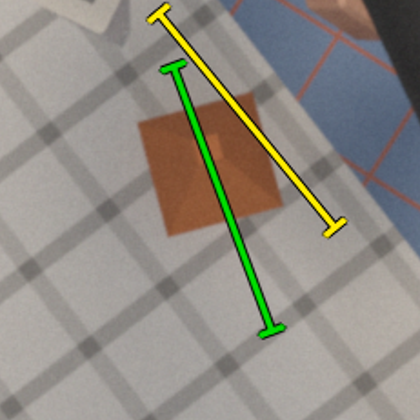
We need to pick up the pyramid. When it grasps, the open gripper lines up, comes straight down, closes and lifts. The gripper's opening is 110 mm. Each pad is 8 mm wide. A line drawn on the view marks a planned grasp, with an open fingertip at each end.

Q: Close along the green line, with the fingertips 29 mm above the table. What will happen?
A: It's held firmly, and lifts cleanly.
